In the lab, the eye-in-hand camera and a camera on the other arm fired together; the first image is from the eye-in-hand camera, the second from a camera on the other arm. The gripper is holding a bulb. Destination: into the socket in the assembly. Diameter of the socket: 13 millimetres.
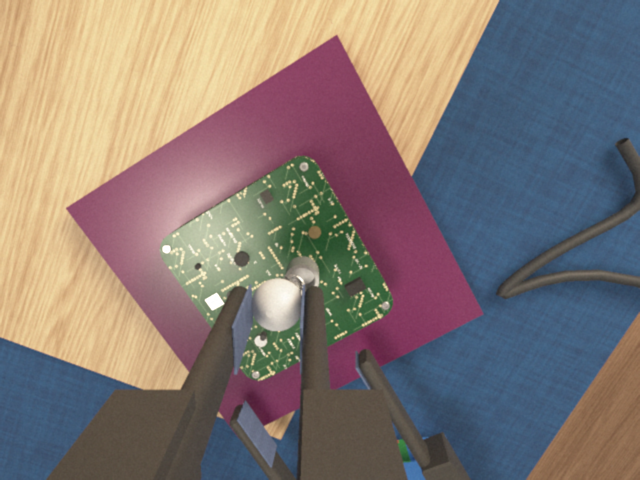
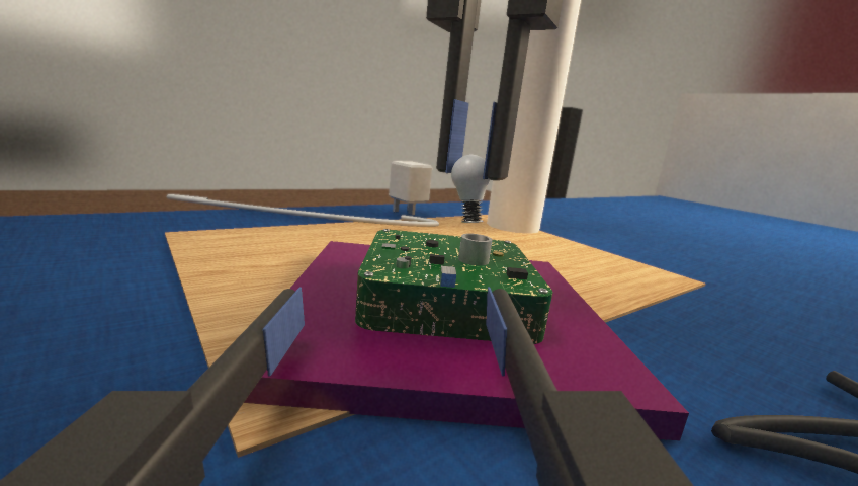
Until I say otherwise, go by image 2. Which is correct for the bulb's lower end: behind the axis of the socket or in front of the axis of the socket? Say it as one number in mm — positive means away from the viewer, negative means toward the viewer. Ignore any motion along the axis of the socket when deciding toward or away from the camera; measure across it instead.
2
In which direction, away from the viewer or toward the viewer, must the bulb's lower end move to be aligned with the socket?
Toward
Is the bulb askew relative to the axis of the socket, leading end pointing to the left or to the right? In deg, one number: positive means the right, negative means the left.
9
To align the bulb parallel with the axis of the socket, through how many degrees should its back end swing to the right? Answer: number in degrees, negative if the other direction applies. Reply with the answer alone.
9
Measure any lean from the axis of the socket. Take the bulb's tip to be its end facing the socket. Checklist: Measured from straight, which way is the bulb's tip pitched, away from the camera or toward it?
The tip is pitched 9° toward the camera.
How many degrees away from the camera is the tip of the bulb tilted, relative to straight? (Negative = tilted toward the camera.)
-9°
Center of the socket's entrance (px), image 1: (301, 280)
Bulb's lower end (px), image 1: (293, 286)
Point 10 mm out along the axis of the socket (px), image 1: (301, 288)
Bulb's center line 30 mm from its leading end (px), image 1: (273, 308)
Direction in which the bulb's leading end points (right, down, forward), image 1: [0.20, -0.17, 0.96]
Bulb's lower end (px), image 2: (472, 222)
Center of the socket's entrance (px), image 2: (476, 237)
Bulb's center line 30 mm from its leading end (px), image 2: (470, 165)
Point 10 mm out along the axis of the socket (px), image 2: (479, 219)
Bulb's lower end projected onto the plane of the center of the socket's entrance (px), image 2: (470, 236)
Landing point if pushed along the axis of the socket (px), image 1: (293, 280)
